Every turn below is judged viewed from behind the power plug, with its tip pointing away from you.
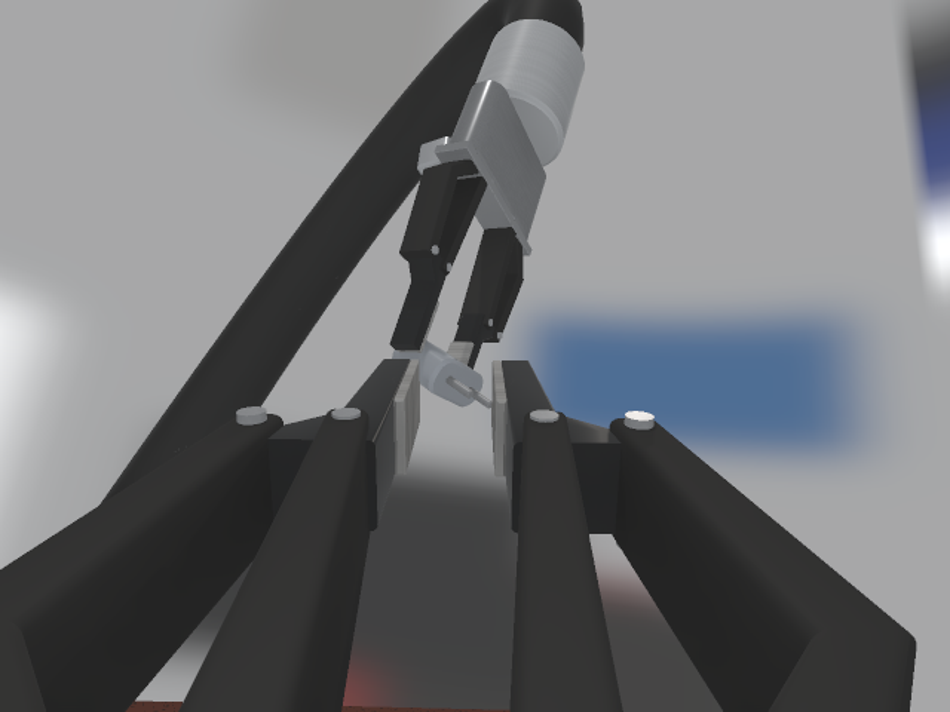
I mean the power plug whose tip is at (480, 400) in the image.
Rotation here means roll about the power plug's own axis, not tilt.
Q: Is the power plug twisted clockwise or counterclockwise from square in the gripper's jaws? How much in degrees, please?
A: 12° clockwise
